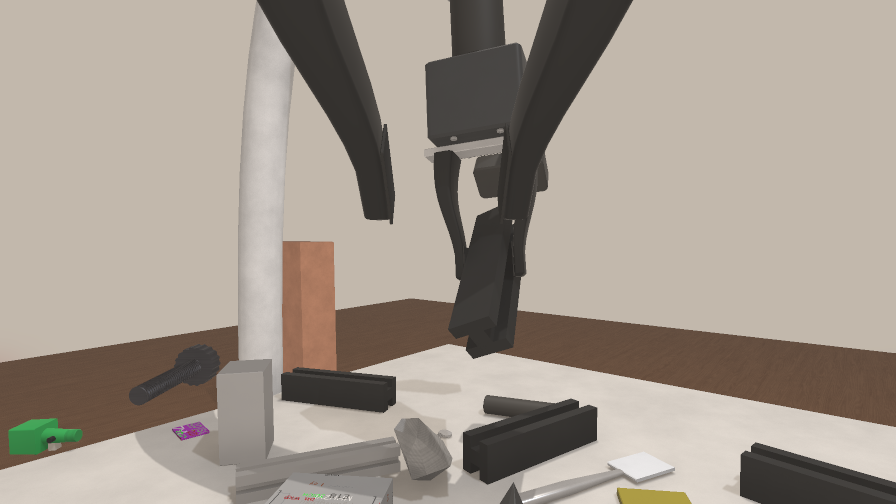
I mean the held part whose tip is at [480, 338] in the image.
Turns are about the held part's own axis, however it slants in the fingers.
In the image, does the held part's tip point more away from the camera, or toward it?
Toward
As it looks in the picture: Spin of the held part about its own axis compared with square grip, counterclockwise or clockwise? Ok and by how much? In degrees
19 degrees counterclockwise
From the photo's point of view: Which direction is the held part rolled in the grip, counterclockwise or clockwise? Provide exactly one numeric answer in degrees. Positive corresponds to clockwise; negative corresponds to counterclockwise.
-19
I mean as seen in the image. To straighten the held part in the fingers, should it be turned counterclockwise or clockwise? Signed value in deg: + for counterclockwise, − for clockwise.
-19
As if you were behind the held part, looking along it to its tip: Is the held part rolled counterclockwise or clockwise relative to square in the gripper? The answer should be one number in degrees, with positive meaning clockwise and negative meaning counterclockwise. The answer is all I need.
19
